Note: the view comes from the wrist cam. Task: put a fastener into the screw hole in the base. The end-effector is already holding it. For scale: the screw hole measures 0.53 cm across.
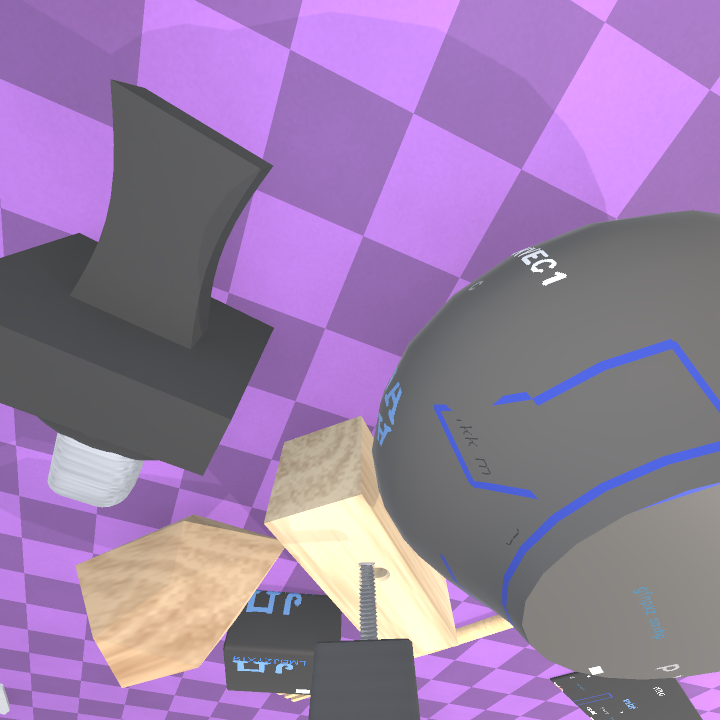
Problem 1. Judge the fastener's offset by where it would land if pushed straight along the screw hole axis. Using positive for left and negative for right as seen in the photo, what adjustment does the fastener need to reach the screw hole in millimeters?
-2.4 mm

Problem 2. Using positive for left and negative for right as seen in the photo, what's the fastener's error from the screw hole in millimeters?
+2.4 mm

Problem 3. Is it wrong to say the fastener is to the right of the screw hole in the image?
Yes

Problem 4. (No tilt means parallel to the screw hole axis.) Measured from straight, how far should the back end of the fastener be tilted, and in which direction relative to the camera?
32°, toward the camera

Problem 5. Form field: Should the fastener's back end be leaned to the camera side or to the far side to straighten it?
The back end should be leaned 32° to the camera side.

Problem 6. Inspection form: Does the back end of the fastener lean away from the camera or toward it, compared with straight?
The back end leans 32° away from the camera.

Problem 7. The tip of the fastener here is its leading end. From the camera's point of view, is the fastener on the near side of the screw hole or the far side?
The near side.

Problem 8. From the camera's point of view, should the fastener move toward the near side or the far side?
Toward the far side.

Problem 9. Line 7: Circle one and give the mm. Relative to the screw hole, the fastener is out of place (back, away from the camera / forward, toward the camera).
Forward, toward the camera, 13.7 mm
